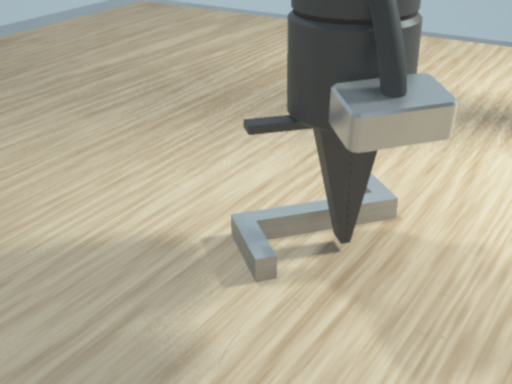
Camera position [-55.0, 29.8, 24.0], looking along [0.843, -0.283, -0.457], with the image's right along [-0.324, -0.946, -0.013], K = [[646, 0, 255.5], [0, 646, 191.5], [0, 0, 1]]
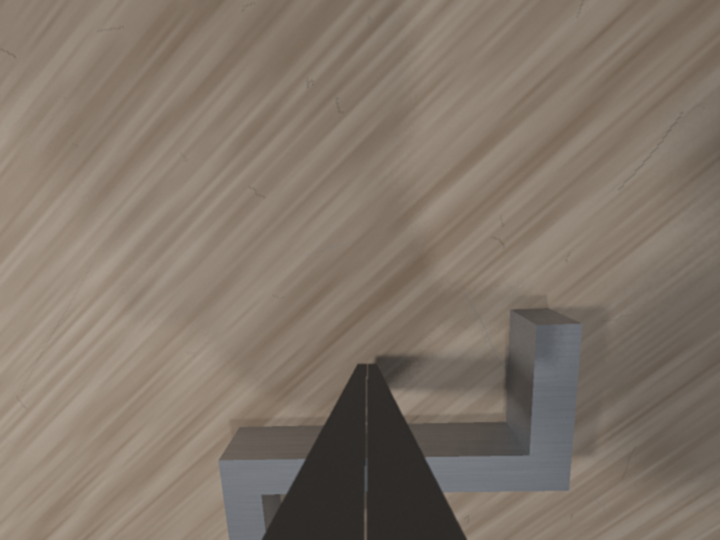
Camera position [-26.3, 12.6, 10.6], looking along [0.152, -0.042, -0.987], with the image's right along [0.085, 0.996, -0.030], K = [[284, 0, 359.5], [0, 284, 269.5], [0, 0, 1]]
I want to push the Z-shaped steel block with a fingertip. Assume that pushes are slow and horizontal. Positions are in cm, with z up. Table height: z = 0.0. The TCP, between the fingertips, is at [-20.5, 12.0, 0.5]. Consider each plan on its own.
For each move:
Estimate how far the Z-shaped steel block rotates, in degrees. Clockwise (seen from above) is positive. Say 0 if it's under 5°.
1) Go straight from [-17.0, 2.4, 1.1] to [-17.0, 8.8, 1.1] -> 0
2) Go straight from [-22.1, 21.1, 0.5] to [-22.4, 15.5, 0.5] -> -15
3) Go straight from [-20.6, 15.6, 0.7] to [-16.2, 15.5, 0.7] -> 17
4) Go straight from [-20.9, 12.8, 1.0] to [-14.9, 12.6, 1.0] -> 0
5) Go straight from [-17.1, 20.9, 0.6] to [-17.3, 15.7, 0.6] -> 0
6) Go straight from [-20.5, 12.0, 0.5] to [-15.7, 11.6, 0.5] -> -9
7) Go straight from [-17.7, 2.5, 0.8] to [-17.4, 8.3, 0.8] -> 0
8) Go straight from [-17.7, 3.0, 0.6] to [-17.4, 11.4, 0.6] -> 0
